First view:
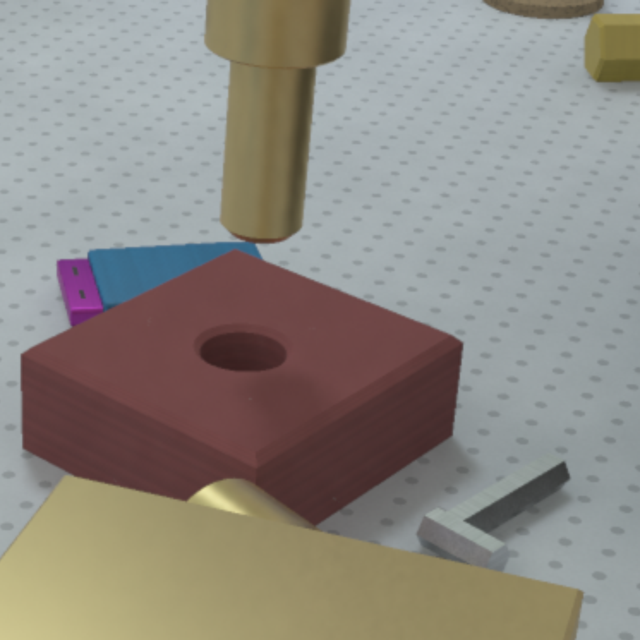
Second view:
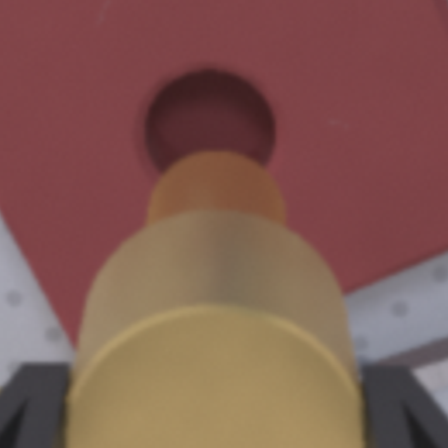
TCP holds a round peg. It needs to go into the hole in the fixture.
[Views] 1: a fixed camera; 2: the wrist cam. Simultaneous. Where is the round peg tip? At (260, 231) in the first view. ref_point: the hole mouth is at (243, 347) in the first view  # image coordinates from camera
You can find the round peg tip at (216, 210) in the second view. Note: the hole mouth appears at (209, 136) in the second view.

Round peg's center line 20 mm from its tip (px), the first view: (268, 133)
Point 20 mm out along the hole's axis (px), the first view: (248, 257)
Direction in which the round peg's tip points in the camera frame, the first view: [-0.04, 0.87, 0.48]
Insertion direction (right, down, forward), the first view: [-0.01, 0.86, 0.51]
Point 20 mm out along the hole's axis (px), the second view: (203, 186)
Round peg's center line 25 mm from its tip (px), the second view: (216, 288)
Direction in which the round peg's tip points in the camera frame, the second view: [0.00, -0.32, 0.95]
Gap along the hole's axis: 25.7 mm
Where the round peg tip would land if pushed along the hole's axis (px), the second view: (223, 143)
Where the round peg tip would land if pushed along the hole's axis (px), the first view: (254, 347)
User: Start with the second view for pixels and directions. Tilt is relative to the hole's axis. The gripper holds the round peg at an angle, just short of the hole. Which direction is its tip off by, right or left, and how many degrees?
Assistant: Left, 2 degrees
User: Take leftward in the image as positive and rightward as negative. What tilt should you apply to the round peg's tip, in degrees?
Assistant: -2°
